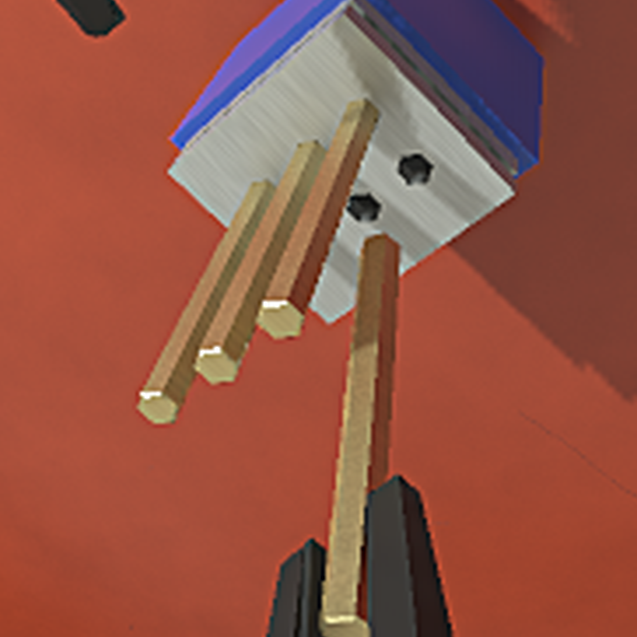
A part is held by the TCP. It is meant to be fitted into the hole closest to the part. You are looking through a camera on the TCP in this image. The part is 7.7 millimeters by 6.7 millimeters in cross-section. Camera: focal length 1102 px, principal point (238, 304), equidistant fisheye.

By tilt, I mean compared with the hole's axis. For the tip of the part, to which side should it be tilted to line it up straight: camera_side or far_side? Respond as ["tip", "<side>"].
["tip", "far_side"]
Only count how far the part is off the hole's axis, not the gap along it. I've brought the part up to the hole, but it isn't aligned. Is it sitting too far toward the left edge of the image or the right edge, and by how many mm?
The left edge, 2.3 mm
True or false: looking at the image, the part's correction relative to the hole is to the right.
True
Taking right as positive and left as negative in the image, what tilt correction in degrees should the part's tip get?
7°
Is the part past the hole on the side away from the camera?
No
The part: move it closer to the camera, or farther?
Farther
